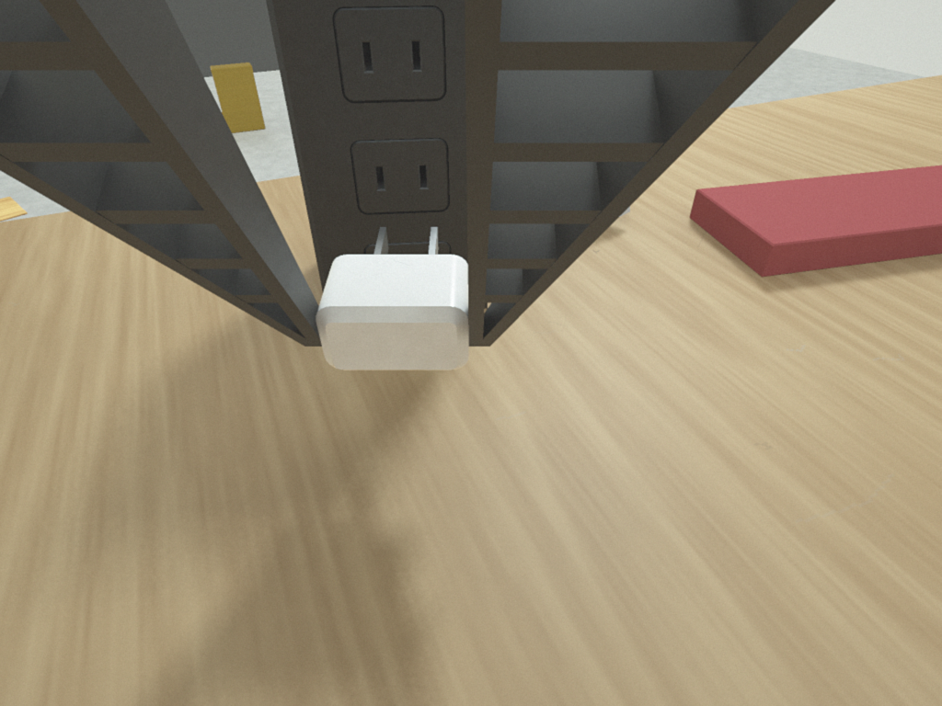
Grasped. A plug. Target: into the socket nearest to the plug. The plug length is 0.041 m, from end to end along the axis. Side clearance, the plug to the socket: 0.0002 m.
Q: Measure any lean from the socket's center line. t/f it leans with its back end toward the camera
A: false

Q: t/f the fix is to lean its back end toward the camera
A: true

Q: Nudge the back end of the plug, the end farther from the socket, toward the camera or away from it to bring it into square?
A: Toward the camera

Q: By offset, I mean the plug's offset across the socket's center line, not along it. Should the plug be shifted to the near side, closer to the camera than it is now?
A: Yes

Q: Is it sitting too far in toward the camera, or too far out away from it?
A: Too far out away from it

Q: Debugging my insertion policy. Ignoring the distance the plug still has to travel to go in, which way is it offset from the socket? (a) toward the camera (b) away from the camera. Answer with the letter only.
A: b

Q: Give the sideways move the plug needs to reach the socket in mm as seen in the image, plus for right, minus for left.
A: -2.3 mm

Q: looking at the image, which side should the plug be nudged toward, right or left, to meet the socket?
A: left

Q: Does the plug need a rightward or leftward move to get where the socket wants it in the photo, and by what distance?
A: Leftward, 2.3 mm

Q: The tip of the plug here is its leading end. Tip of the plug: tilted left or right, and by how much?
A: Right by 5°

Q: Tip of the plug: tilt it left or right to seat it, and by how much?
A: Left by 5°

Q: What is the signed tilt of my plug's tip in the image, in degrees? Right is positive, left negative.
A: 5°
